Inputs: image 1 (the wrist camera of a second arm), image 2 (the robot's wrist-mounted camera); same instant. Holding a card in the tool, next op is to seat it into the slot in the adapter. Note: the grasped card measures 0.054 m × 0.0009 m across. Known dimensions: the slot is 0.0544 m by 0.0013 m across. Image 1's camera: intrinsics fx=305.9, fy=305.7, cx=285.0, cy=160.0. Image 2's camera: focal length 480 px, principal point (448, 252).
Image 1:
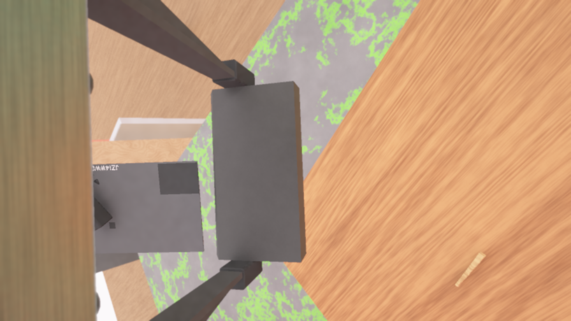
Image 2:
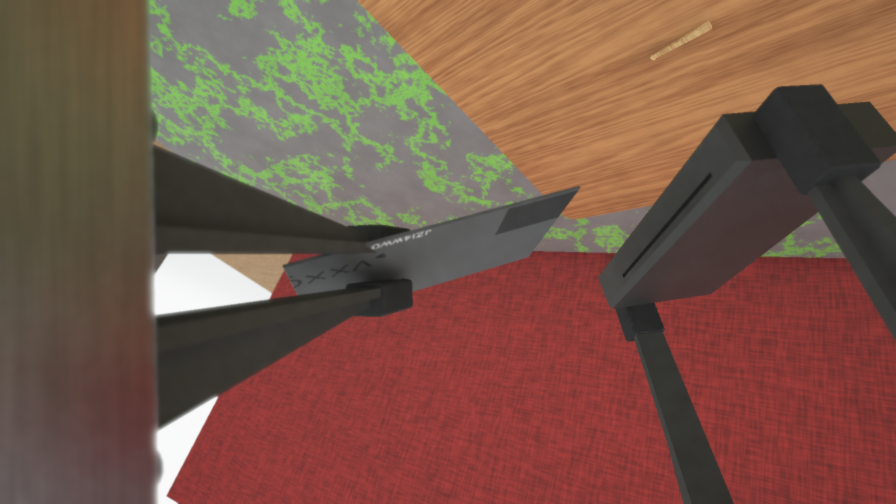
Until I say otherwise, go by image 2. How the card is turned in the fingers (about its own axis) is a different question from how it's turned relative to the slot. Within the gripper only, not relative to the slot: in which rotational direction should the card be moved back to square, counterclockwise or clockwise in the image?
Clockwise
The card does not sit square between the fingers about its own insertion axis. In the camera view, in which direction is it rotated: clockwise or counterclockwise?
Counterclockwise
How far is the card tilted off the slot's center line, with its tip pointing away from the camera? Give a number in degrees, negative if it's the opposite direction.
5
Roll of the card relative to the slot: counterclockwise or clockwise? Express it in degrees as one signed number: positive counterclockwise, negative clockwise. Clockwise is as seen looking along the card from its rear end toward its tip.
-8
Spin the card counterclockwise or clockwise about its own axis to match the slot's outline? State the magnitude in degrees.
8° counterclockwise
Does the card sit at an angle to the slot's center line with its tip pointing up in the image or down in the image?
up
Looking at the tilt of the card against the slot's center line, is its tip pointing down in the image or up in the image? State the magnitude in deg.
9° up
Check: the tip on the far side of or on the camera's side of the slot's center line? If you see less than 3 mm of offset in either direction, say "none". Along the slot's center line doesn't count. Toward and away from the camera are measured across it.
far side
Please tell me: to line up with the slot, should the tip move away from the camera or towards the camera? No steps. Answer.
towards
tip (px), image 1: (200, 207)
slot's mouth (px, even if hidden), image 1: (215, 165)
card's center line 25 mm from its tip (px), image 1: (158, 208)
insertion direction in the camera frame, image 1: [0.97, -0.04, -0.23]
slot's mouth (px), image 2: (659, 233)
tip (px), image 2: (550, 226)
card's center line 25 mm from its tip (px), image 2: (484, 245)
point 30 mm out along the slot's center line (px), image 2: (561, 246)
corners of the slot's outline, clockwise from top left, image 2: (707, 174), (710, 179), (624, 276), (623, 273)
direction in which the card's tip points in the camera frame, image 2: [0.93, -0.26, 0.24]
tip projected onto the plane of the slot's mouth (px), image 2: (606, 219)
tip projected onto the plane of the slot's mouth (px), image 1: (234, 206)
